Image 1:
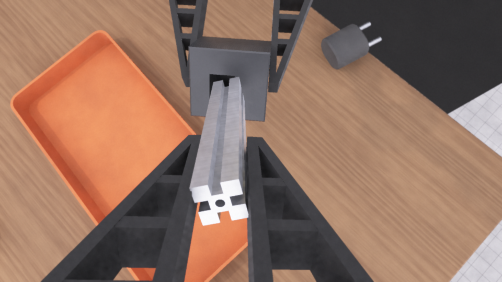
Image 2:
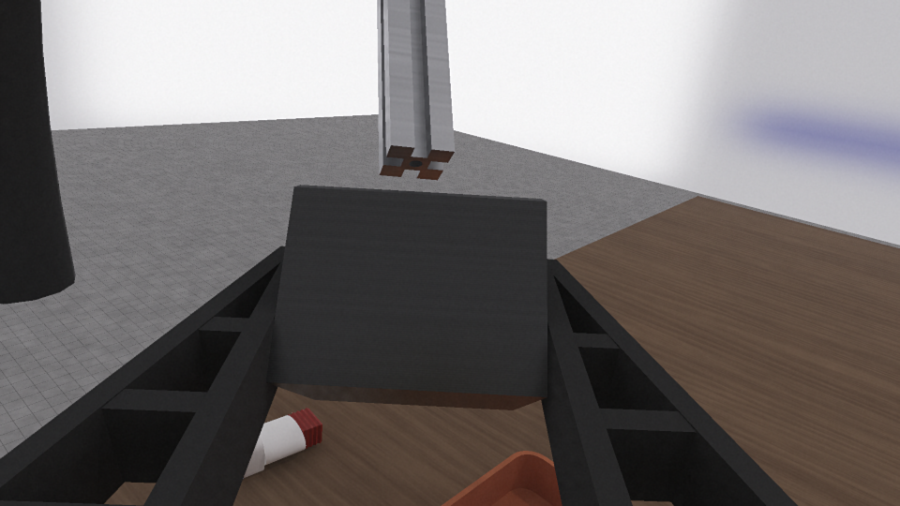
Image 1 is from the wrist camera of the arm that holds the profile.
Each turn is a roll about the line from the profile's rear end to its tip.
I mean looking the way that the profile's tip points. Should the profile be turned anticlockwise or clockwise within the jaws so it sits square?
Clockwise

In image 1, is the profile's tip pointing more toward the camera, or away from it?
Away

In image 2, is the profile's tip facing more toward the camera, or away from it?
Toward

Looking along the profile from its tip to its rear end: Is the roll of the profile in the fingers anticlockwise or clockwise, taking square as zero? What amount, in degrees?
15° clockwise
